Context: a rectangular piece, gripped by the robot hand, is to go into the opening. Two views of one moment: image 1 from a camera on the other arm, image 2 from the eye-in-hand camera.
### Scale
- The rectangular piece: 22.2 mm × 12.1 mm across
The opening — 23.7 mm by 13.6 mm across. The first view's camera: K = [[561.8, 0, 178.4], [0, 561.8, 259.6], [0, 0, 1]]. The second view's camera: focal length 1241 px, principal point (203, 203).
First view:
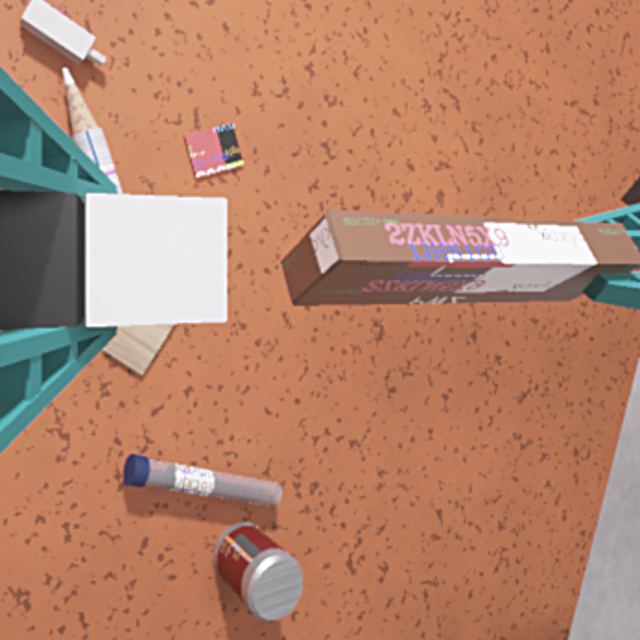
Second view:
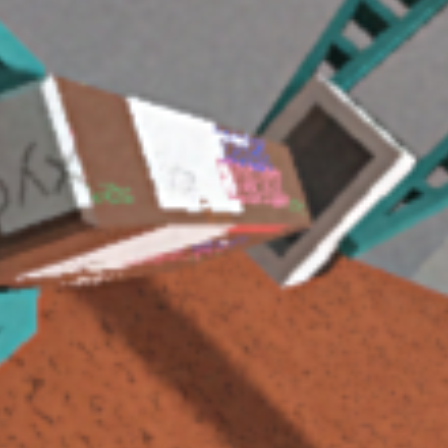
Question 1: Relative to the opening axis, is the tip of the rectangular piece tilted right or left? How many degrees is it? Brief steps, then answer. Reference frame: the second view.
Tip at (231, 210)
50 mm back along its center line: (119, 204)
If it were straight, that would be at (124, 207)
The difference has a component of 4.3 px left
At about 8.73 px/mm, that's 4.3 / 8.73 = 0.5 mm
Its back end leans asin(0.5 / 50) = 1° that way, so its tip points right
Answer: right, 1 deg

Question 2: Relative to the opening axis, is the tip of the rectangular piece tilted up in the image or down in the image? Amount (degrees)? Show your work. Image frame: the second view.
Tip at (231, 210)
50 mm back along its center line: (119, 204)
If it were straight, that would be at (124, 207)
The difference has a component of 2.9 px up in the image
At about 9.18 px/mm, that's 2.9 / 9.18 = 0.3 mm
Its back end leans asin(0.3 / 50) = 0° that way
Answer: 0 deg

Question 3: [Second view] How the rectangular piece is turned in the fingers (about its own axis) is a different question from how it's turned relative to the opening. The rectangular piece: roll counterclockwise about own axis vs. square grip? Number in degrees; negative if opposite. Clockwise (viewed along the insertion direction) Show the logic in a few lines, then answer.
Across its tip, its midline runs from (220, 176) to (241, 244)
Square in the fingers, that would run from (232, 174) to (229, 246)
So it's rolled about 20° counterclockwise
Answer: +20

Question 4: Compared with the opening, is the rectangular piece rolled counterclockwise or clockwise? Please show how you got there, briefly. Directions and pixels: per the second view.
Across its tip, its midline runs from (220, 176) to (241, 244)
Matched to the opening, that would run from (205, 185) to (256, 234)
So it's rolled about 29° clockwise
Answer: clockwise

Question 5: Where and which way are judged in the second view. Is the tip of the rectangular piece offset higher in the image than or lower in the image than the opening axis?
lower
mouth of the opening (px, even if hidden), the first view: (194, 260)
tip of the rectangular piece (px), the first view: (306, 260)
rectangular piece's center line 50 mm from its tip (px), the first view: (480, 262)
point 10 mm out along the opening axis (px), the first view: (242, 260)
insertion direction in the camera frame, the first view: [-0.94, 0.00, -0.33]
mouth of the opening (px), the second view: (298, 180)
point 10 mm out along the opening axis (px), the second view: (287, 179)
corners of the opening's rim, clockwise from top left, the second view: (316, 101), (375, 156), (280, 259), (223, 204)
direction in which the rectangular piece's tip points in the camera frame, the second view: [0.26, 0.02, 0.96]
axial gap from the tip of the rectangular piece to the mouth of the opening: 29.0 mm
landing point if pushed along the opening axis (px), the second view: (270, 210)
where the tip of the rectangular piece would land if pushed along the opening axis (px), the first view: (182, 260)

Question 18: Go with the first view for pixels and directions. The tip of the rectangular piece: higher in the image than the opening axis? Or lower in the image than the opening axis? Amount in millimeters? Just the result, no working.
lower, 0.1 mm

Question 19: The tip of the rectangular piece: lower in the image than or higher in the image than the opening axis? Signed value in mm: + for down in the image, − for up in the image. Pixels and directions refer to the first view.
+0.1
